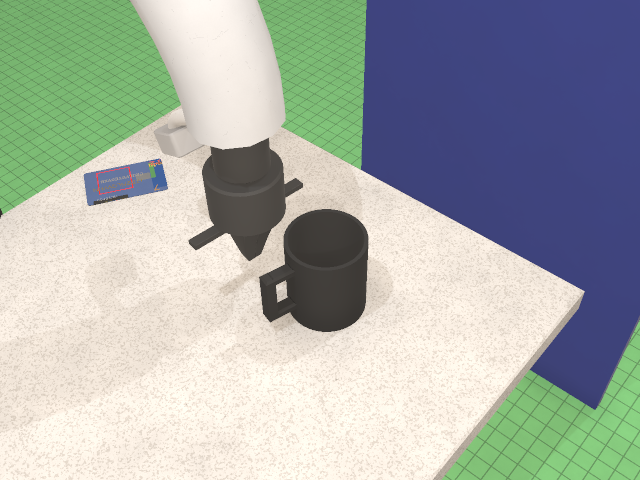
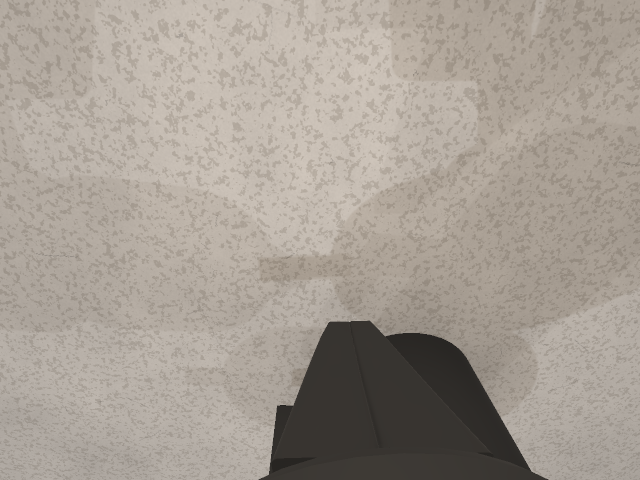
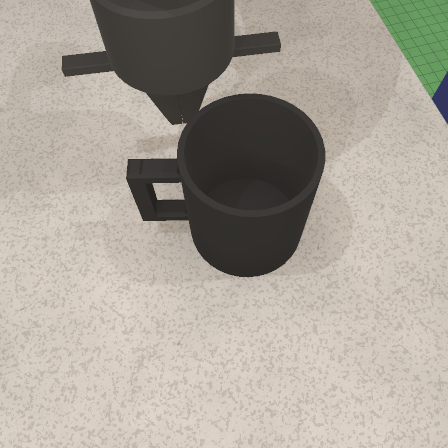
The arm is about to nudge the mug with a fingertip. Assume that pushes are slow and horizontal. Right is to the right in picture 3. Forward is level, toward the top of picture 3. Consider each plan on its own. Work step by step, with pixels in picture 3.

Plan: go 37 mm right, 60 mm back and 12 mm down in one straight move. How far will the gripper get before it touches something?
Path of the gripper's tip: (182, 119) to (239, 208)
Height above the table: 31 mm to 19 mm
After 15 mm, a finger hits the mug at (223, 101).
Answer: About 15 mm

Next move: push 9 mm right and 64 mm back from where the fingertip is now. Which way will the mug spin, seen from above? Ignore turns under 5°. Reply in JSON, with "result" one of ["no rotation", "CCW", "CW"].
Center of mass: (237, 198)
Path: (182, 119) to (193, 205)
Looking along the push, its line passes 26 mm right of the center of mass.
Pushing on the right turns it counterclockwise.
Answer: {"result": "CCW"}
